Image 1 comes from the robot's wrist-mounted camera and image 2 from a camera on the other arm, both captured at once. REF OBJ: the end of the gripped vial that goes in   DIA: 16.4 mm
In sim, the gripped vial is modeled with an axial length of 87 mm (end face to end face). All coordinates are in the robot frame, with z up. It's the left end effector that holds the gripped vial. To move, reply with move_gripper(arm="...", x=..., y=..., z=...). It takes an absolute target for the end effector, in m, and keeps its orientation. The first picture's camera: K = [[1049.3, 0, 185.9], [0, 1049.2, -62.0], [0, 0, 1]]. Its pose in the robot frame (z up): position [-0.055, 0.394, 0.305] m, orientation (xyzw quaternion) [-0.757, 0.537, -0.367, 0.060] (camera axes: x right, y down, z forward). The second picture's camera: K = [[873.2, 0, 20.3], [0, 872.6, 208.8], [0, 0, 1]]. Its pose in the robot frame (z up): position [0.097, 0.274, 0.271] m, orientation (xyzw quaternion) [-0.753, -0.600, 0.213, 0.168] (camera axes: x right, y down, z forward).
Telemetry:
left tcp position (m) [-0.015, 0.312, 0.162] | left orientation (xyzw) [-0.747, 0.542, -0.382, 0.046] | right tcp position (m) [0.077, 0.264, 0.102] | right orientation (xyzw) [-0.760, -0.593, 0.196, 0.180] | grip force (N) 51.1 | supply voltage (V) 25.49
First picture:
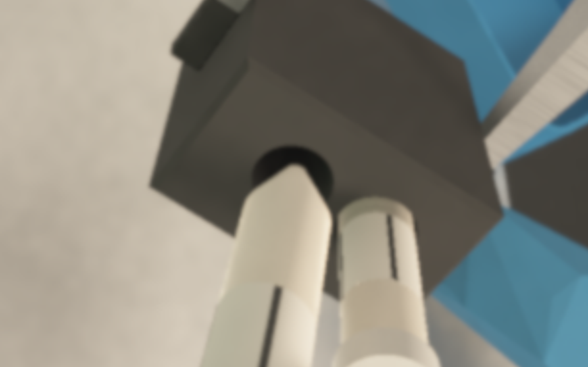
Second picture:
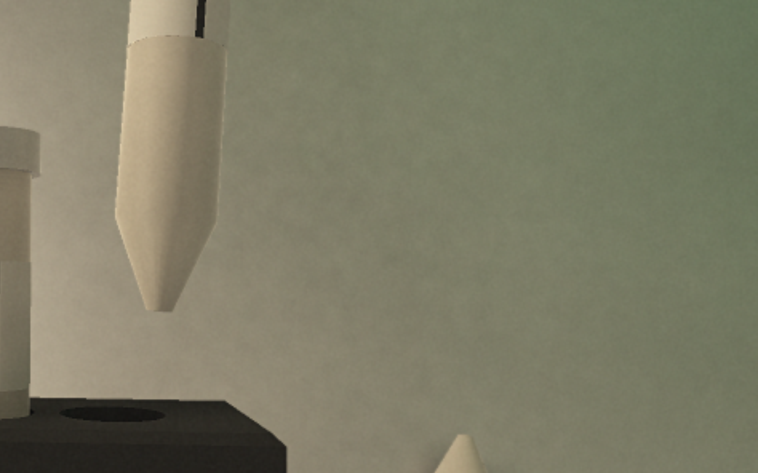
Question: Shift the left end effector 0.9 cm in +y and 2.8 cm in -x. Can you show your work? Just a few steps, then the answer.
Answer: Now at [-0.015, 0.312, 0.162]
Move by [-0.028, 0.009, 0.000]
x: -0.015 - 0.028 = -0.043
y: 0.312 + 0.009 = 0.321
z: 0.162 + 0.000 = 0.162
=> move_gripper(arm="left", x=-0.043, y=0.321, z=0.162)
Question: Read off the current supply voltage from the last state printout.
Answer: 25.49 V
